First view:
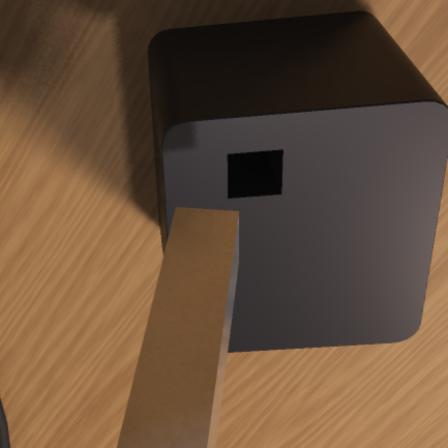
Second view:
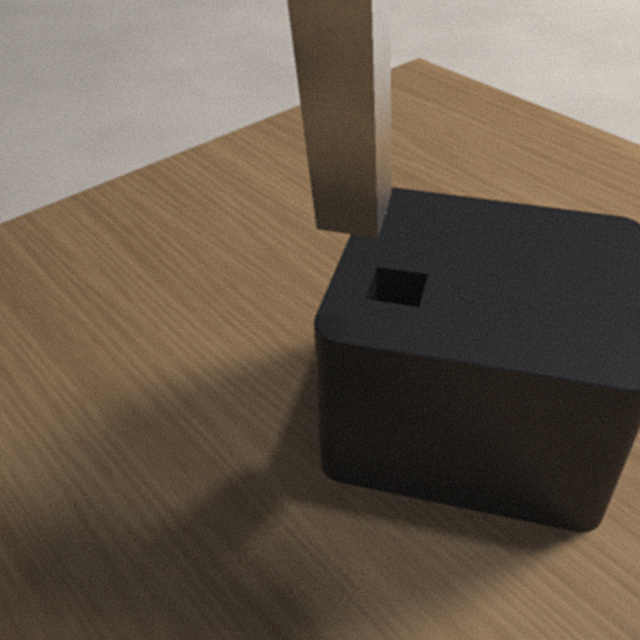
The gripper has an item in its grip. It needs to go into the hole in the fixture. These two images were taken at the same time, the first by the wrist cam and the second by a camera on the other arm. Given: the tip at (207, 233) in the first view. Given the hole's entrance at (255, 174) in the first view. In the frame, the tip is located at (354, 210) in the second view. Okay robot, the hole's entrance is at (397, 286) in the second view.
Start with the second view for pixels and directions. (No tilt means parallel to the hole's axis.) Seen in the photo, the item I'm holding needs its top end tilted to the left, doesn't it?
No

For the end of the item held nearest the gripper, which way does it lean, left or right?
left

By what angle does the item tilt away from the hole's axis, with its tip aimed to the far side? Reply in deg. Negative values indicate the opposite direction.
14

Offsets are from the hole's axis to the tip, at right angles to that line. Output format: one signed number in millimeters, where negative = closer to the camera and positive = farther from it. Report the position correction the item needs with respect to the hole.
12.0

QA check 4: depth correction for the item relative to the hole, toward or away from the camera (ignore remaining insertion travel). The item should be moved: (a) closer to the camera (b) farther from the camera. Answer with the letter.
b
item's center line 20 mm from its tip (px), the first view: (193, 309)
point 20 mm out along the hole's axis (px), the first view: (273, 230)
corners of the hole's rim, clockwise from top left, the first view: (227, 153), (283, 149), (281, 194), (227, 198)
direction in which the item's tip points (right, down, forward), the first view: [0.26, -0.53, 0.80]
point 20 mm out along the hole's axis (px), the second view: (401, 210)
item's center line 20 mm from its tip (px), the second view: (349, 125)
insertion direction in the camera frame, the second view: [0.01, 0.75, 0.67]
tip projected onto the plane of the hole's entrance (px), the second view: (354, 321)
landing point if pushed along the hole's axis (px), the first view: (191, 154)

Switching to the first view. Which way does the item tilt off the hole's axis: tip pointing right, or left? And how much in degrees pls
14 deg right

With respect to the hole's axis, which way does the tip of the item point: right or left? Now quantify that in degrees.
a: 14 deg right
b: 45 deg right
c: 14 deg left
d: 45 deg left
a
